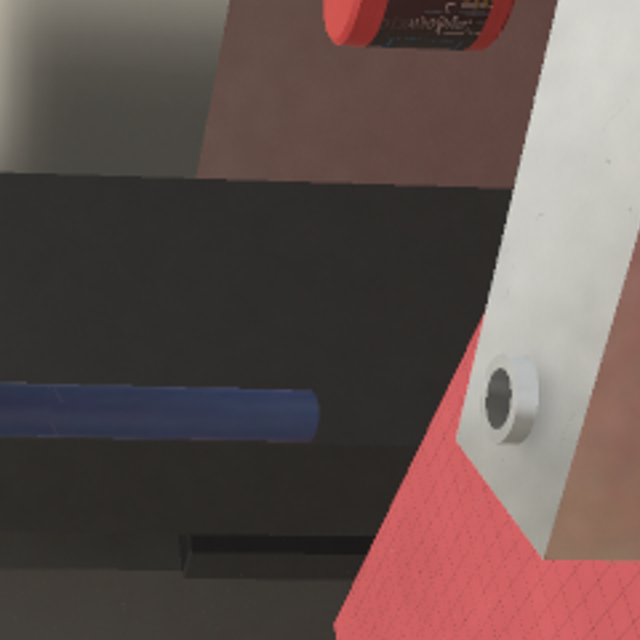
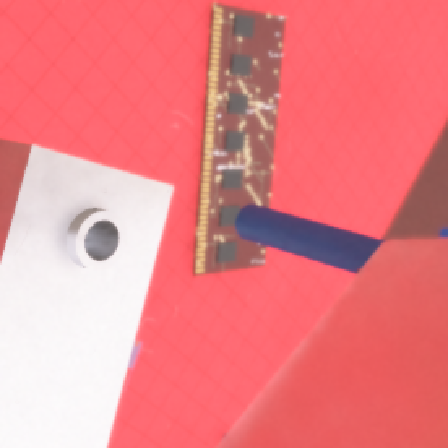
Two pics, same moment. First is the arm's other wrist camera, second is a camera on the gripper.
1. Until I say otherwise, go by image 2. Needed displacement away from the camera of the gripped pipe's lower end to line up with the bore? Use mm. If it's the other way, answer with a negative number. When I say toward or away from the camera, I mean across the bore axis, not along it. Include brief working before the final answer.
Image 2: tip at (250, 221), bore at (102, 240)
Image 1: tip at (308, 416), bore at (498, 398)
Let g be the gap along the axis, d the offset away from image 2's camera, and s the offset downward in image 2
s ≈ -9.1 mm
In image 2 it looks 21.9 mm out along the axis: 0.66 g + 0.75 d + 0.03 s = 21.9
In image 1 it looks 22.8 mm out along the axis: 0.92 g + 0.36 d - 0.16 s = 22.8
Solving: g = 17.7 mm, d = 14.0 mm
Final answer: -14.0

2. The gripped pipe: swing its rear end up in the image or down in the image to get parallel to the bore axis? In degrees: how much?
3° up

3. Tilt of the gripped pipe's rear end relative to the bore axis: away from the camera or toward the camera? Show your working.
If it were straight, the gripped pipe would be seen about 48° from end-on
It's seen about 42° from end-on
Its rear end leans 48 - 42 = 6° toward the camera, so its tip points away from the camera
Final answer: Toward

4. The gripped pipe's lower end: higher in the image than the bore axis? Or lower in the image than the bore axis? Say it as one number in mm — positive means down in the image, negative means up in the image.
-9.1

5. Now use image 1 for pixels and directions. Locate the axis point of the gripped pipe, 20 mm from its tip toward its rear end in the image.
(158, 412)

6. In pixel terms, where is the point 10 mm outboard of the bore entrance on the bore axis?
(413, 397)

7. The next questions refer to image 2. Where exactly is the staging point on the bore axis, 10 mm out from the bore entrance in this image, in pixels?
(144, 251)

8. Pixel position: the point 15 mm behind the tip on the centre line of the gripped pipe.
(310, 239)

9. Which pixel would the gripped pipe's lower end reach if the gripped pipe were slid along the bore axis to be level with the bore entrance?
(176, 205)

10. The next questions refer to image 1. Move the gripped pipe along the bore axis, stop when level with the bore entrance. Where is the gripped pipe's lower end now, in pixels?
(444, 418)

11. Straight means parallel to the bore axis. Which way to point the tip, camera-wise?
Toward the camera.

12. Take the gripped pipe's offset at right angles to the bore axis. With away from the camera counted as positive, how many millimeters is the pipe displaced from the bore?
16.5 mm

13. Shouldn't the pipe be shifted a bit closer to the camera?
Yes
